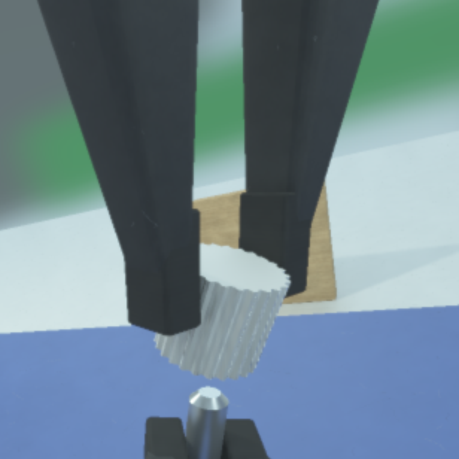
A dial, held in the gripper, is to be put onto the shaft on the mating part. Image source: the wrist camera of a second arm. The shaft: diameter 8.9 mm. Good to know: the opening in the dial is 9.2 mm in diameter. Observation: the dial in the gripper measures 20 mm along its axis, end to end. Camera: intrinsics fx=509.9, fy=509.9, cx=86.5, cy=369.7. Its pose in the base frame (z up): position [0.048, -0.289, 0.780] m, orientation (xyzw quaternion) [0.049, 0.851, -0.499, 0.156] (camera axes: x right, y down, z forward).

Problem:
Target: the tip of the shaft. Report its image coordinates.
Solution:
[209, 392]
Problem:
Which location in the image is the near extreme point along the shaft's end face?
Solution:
[209, 397]
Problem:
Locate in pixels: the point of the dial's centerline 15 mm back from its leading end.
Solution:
[224, 290]
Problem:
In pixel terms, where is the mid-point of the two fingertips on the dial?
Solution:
[221, 306]
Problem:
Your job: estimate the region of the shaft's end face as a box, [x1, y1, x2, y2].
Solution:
[198, 387, 220, 397]
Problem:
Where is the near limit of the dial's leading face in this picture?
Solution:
[200, 374]
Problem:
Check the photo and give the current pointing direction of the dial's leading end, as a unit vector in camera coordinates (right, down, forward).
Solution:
[-0.14, 0.81, 0.56]
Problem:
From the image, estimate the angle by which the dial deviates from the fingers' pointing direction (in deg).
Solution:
18
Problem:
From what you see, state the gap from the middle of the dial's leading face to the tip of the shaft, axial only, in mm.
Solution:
9.4
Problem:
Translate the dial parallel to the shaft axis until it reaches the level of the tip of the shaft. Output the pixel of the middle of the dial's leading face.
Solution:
[200, 386]
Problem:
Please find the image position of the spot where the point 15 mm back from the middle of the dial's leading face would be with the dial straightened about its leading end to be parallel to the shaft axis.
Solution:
[212, 285]
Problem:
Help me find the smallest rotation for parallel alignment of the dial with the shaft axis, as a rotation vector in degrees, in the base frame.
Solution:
[6, 9, 3]
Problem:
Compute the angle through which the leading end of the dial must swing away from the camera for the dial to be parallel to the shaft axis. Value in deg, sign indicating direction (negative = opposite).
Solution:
-5
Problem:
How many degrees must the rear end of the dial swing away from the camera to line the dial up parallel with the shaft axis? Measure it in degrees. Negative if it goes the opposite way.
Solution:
5
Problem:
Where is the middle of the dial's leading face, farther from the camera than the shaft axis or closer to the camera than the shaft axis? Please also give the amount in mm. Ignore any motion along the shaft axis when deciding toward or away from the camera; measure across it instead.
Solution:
2.4 mm farther
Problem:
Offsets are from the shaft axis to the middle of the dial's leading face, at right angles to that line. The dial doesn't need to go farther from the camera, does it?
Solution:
No, it doesn't.
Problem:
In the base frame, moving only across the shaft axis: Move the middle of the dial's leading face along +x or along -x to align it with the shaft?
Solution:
-x
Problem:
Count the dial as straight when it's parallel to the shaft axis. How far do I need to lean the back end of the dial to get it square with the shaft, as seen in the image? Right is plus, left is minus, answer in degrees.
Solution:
-10°
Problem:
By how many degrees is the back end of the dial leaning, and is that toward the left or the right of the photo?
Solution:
10°, toward the right.
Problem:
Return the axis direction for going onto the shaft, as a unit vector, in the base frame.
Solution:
[0.31, 0.05, -0.95]
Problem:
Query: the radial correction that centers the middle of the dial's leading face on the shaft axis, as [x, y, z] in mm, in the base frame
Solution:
[-1.6, 2.7, -0.4]
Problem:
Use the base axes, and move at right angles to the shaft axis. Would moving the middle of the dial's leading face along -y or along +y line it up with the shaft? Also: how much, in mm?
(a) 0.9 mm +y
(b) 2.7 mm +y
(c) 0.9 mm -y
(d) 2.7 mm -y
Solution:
b
